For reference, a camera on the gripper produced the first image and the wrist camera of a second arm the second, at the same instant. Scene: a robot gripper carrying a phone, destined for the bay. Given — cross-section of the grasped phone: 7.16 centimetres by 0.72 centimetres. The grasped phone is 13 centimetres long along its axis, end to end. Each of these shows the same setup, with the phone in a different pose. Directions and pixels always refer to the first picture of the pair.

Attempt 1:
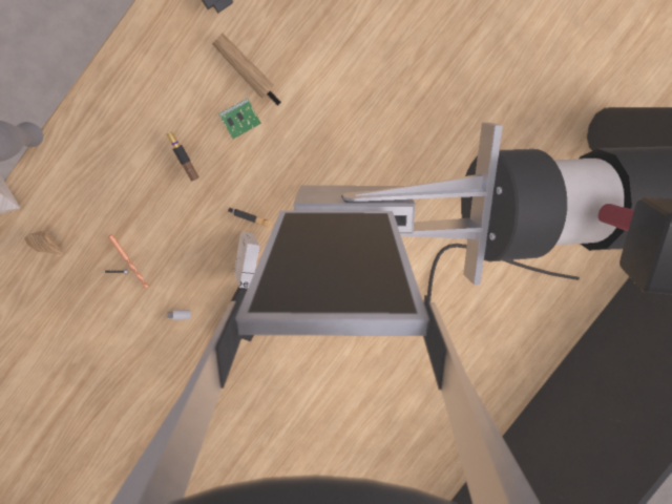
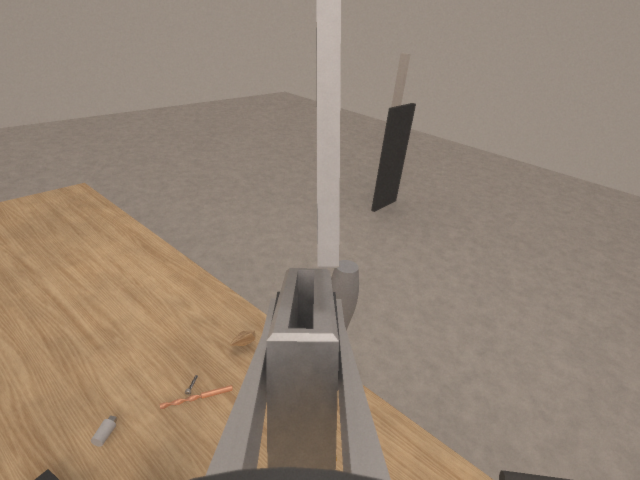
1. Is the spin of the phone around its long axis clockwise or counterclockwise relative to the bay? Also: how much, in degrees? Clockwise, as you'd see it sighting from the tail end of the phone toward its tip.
0 degrees

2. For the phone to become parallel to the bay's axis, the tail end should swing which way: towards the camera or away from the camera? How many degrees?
Towards, 1 degree

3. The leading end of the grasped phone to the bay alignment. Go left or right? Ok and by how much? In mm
Right, 12 mm

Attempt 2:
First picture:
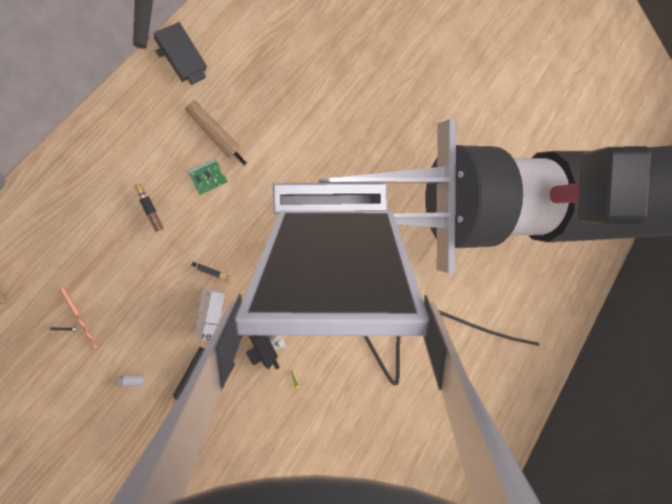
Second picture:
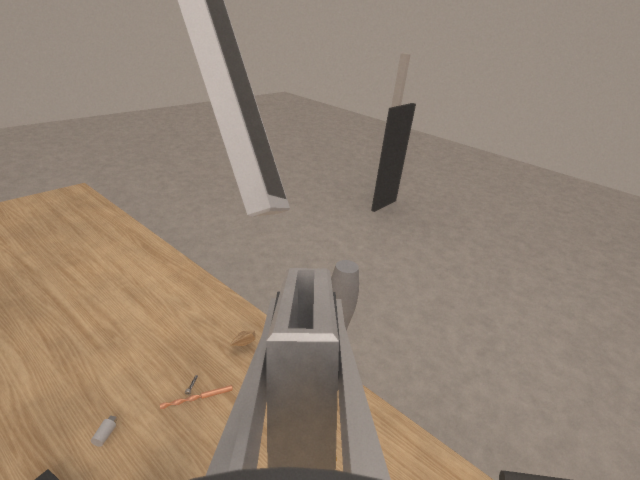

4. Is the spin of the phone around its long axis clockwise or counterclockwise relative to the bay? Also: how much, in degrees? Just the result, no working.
0 degrees

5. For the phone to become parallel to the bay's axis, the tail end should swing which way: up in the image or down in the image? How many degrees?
Up, 18 degrees

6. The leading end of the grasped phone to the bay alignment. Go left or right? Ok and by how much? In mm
Left, 1 mm

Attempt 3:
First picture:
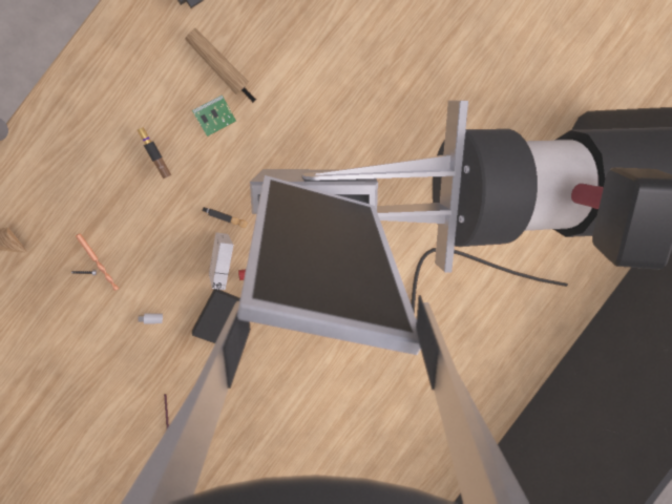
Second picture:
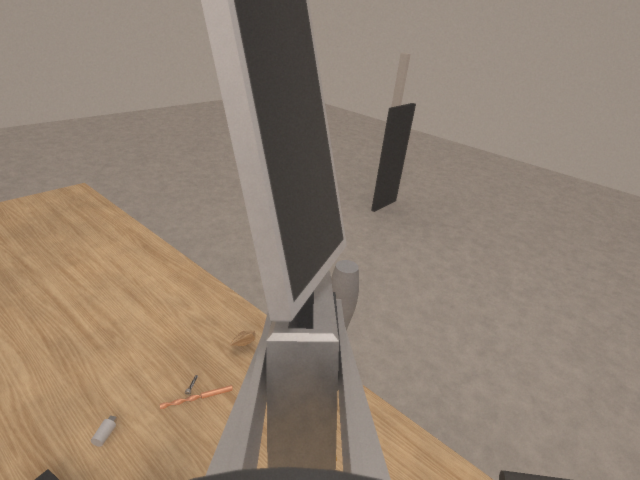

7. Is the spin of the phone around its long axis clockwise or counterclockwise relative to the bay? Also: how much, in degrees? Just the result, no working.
Clockwise, 18 degrees

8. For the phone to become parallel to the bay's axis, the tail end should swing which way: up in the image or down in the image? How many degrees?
Up, 10 degrees

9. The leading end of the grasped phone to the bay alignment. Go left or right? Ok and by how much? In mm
Left, 4 mm

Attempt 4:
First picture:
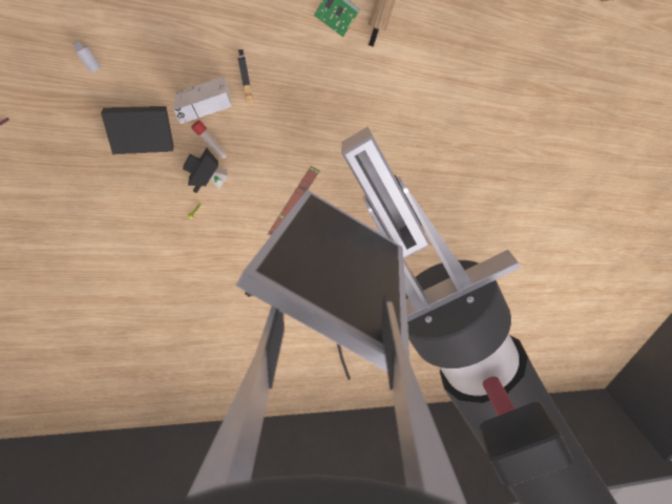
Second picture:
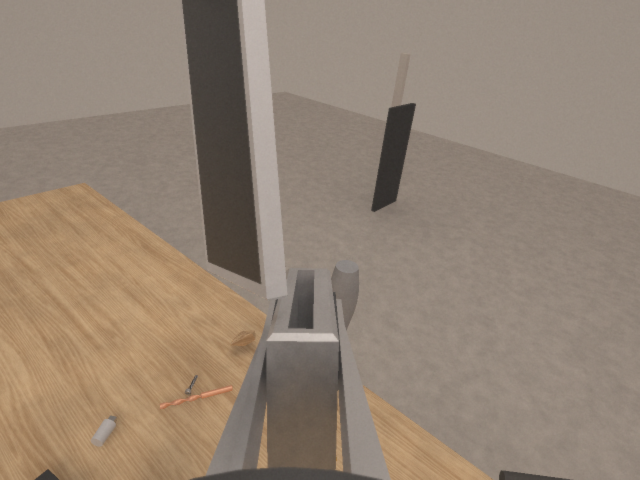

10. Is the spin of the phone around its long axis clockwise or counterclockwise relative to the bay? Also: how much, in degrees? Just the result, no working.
Counterclockwise, 30 degrees

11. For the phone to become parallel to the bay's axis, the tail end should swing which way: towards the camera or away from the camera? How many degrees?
Away, 2 degrees

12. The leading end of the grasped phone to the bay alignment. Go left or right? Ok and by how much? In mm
Right, 24 mm
